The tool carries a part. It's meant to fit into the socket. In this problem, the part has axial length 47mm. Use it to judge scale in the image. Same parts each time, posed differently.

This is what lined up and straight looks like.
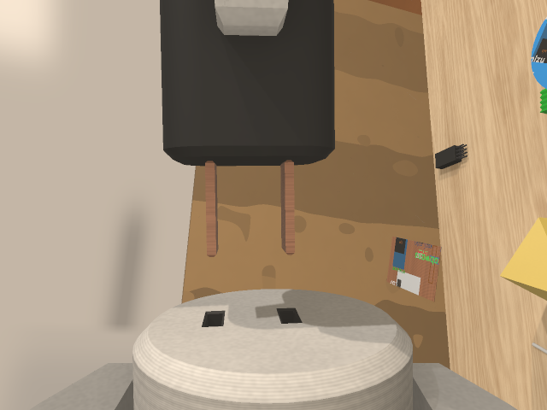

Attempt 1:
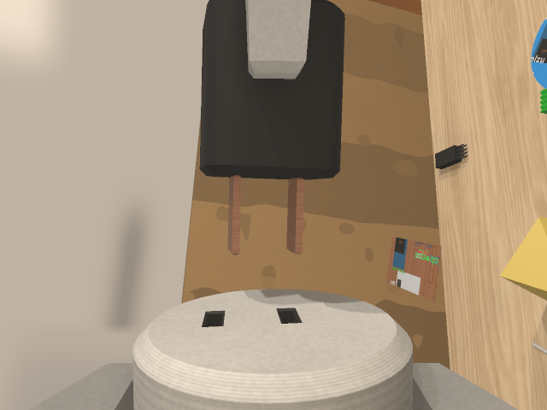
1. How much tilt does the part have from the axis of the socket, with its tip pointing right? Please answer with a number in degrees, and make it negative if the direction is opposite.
-2
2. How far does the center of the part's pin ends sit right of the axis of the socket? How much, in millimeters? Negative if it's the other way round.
+2.5
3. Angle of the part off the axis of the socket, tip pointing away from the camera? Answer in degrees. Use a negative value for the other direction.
0

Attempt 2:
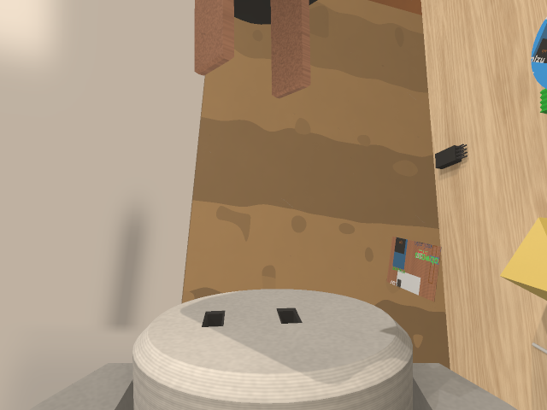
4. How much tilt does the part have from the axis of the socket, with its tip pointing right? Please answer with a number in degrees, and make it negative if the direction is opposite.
0
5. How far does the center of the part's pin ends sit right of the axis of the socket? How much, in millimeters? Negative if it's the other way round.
+1.0
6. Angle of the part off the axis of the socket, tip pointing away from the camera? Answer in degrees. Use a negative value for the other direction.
-7

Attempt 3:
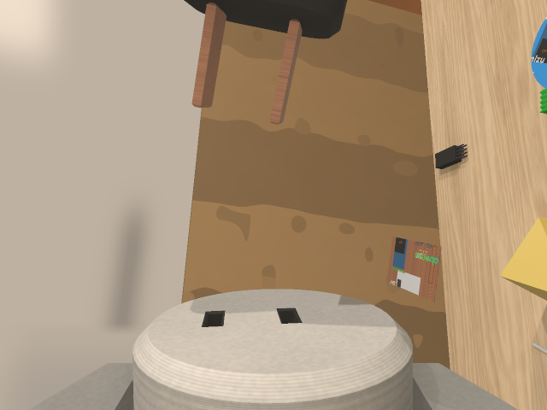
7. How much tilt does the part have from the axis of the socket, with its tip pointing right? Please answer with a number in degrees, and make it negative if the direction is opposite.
-11
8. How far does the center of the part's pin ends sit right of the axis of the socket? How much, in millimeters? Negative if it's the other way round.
-1.6
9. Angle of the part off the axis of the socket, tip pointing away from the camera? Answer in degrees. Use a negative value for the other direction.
+14

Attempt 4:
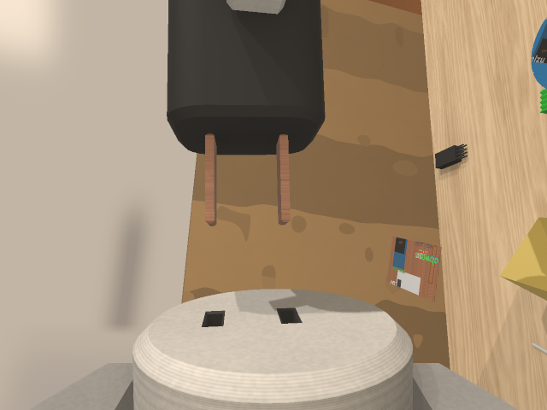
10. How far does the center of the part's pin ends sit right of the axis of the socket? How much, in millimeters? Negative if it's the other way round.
-0.4
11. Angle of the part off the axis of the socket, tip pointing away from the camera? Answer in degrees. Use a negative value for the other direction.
-10

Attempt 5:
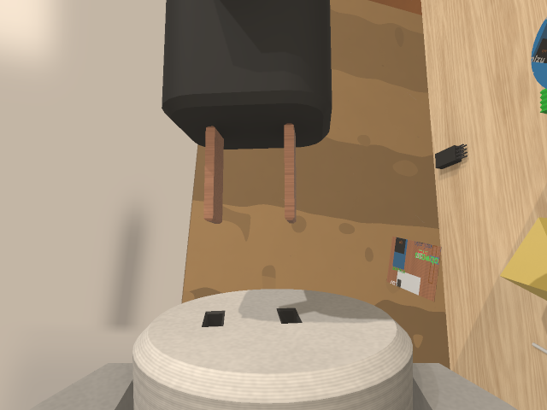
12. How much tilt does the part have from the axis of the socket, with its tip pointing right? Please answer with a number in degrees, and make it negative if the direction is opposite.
-1
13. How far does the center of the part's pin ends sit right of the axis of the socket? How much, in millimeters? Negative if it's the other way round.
+0.2
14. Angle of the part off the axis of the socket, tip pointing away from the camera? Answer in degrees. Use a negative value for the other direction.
-10

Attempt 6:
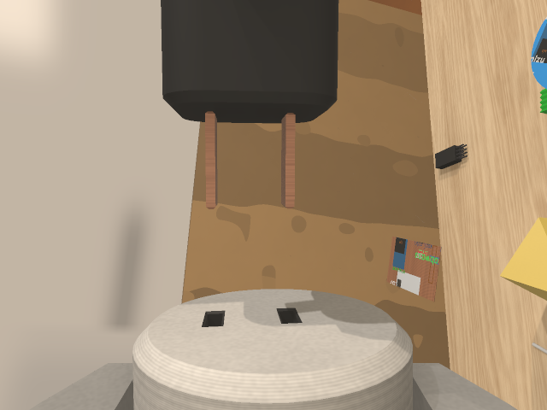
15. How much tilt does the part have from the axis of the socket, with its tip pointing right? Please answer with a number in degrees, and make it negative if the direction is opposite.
-1
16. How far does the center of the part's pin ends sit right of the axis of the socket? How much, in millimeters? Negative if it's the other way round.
0.0
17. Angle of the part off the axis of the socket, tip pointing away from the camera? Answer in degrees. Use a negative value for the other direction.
+2

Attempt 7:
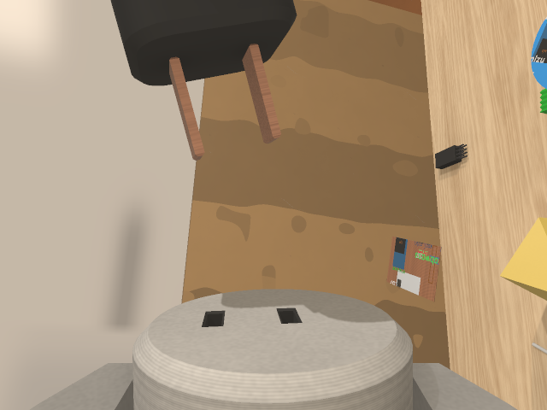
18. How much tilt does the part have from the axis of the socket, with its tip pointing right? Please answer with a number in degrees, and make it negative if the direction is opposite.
+14
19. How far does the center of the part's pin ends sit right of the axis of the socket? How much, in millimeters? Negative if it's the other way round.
-2.0
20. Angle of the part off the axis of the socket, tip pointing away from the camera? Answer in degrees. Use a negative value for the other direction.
0
